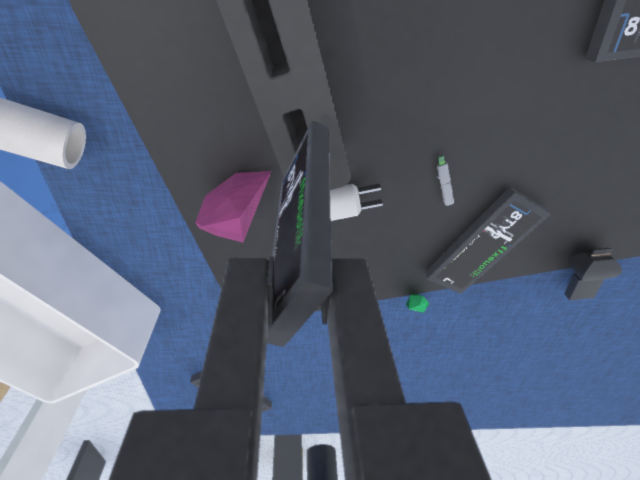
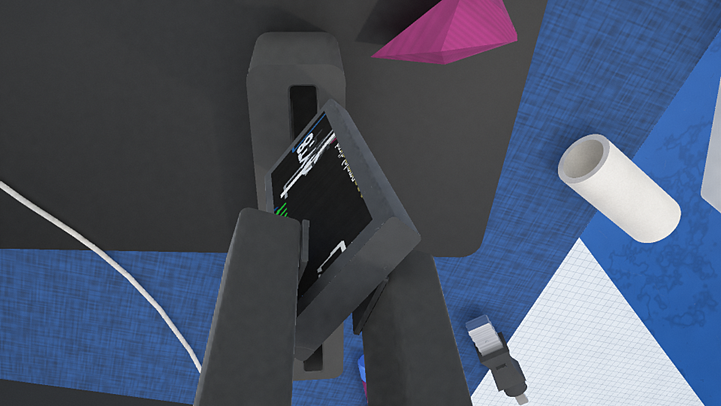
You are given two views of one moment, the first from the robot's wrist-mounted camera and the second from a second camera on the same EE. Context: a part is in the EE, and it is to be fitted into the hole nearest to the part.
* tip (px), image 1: (303, 156)
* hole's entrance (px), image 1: (304, 148)
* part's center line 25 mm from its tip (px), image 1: (301, 186)
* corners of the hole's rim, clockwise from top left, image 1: (282, 114), (301, 108), (323, 178), (306, 183)
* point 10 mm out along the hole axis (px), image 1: (304, 156)
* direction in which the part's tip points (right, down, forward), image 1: [0.01, -0.72, 0.70]
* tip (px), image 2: (305, 145)
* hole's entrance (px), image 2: (305, 136)
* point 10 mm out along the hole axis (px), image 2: (305, 148)
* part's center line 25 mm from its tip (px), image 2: (312, 170)
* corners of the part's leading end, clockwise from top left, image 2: (330, 97), (349, 112), (282, 191), (263, 177)
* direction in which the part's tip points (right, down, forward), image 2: [-0.18, -0.43, 0.89]
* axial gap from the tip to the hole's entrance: 0.8 cm
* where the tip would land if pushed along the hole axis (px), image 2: (305, 135)
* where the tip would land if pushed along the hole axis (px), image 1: (303, 149)
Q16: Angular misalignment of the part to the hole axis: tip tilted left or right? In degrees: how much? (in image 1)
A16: 3° right
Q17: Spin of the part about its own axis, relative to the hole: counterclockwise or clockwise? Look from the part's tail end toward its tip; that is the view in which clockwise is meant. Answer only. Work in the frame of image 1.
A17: clockwise
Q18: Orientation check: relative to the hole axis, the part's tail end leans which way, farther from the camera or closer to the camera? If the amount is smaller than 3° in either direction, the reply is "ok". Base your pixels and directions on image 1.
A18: farther
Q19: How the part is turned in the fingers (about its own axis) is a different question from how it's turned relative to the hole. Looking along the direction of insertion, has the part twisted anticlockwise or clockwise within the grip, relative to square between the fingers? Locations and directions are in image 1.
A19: clockwise
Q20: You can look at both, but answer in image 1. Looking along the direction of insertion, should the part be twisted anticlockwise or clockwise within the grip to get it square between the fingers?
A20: anticlockwise
